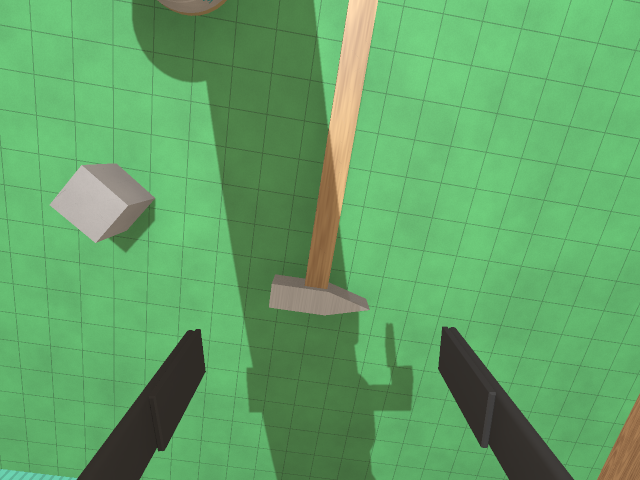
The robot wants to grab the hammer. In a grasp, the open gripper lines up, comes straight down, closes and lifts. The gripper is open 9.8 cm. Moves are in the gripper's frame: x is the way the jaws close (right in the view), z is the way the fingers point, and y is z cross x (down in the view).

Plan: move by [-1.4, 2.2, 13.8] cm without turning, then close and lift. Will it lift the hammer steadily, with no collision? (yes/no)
yes

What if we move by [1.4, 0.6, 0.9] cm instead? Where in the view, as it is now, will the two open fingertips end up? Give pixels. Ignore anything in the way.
[243, 348] and [462, 346]

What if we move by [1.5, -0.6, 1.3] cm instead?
[245, 322] and [464, 319]
